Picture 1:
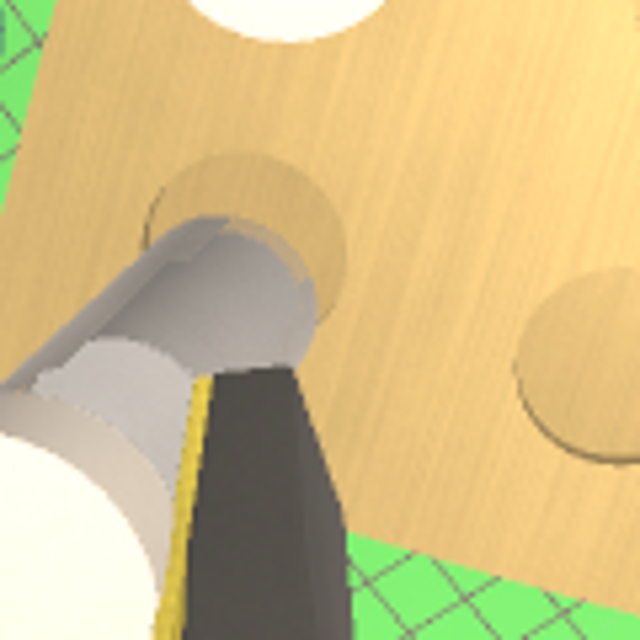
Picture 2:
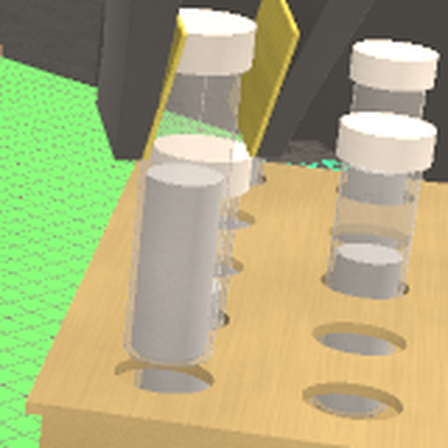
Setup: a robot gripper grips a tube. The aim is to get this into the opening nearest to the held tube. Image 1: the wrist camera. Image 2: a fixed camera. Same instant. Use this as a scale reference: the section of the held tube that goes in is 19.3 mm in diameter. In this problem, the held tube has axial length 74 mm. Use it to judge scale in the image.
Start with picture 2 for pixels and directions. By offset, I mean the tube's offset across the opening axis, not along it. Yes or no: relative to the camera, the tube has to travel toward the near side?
No
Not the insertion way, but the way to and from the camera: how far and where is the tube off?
3.8 mm too close to the camera
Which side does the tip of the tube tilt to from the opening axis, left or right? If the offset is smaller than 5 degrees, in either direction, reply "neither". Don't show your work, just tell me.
neither
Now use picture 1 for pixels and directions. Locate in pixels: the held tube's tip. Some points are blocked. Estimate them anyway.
(226, 303)
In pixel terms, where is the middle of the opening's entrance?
(243, 253)
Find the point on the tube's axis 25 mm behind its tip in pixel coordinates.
(167, 376)
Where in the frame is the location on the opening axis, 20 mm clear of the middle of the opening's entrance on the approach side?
(204, 303)
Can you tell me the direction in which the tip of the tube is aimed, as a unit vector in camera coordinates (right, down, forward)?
[0.14, -0.02, 0.99]
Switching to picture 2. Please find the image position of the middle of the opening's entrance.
(164, 375)
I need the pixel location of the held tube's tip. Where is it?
(167, 354)
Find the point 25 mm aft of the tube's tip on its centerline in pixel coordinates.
(178, 245)
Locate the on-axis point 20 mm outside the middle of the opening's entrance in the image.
(174, 289)
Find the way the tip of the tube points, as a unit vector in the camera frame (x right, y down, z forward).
[-0.05, 0.92, 0.38]
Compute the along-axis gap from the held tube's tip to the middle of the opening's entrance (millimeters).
6.4 mm
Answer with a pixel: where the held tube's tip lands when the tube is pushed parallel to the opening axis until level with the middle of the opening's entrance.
(164, 381)
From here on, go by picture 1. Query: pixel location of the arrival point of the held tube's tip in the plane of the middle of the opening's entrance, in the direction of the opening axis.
(238, 287)
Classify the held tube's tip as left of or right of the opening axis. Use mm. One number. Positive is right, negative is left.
-0.6
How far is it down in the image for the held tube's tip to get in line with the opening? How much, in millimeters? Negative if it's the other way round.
-3.7
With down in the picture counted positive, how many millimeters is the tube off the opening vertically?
3.7 mm
